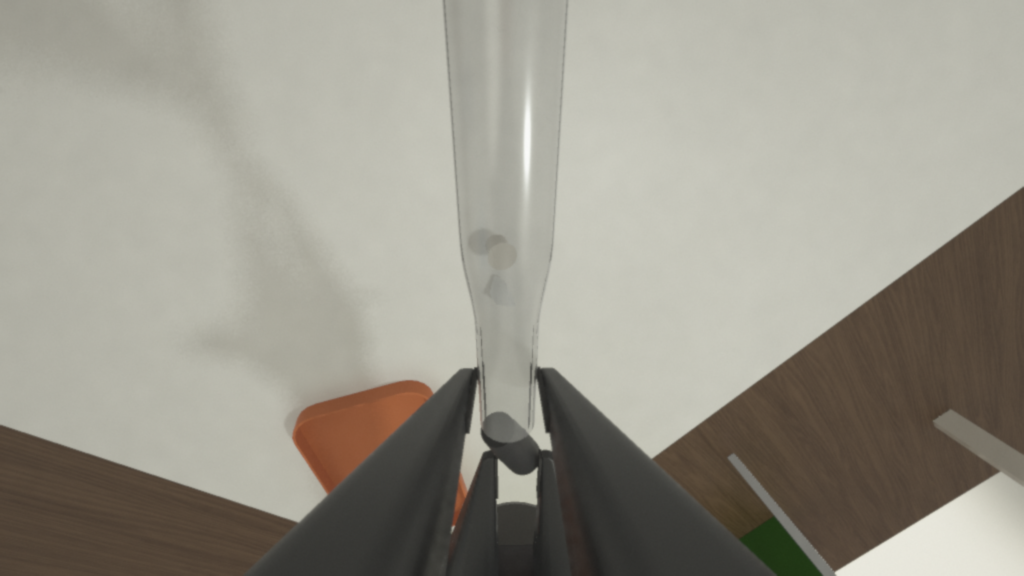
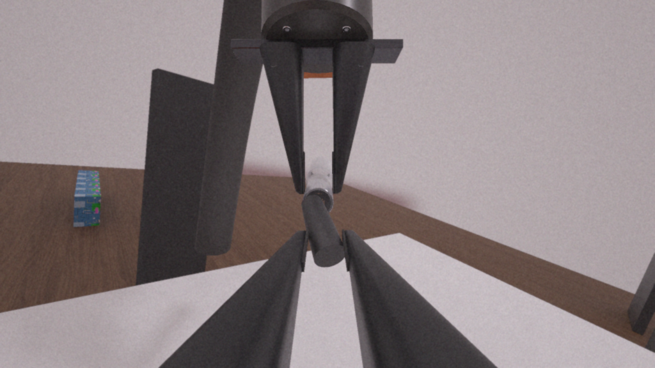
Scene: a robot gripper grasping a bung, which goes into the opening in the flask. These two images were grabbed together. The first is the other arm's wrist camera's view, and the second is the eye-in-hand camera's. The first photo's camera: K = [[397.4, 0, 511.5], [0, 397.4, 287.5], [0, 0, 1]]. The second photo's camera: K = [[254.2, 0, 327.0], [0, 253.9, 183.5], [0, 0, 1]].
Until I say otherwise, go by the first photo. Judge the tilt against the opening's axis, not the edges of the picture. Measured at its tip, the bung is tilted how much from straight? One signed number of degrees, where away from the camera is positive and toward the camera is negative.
-23°
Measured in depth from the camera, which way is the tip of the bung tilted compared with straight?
Toward the camera
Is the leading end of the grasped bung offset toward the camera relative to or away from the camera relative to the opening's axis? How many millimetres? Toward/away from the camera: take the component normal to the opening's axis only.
Toward, 0.6 mm
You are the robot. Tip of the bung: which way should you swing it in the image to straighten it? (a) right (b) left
a
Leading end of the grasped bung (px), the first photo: [497, 429]
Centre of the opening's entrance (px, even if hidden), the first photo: [507, 420]
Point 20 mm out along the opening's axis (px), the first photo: [507, 461]
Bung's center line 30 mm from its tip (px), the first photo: [519, 451]
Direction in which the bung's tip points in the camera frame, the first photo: [-0.25, -0.56, -0.79]
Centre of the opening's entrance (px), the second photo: [317, 202]
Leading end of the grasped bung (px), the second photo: [311, 203]
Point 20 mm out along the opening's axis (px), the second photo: [316, 215]
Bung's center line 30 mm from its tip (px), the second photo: [326, 246]
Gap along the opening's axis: 3.2 mm
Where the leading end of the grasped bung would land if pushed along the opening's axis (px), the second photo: [312, 201]
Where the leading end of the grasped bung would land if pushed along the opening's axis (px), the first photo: [497, 422]
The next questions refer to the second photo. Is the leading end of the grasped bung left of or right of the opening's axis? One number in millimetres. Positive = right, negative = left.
-3.3
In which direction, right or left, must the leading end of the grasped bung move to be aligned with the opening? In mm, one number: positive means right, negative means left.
3.3
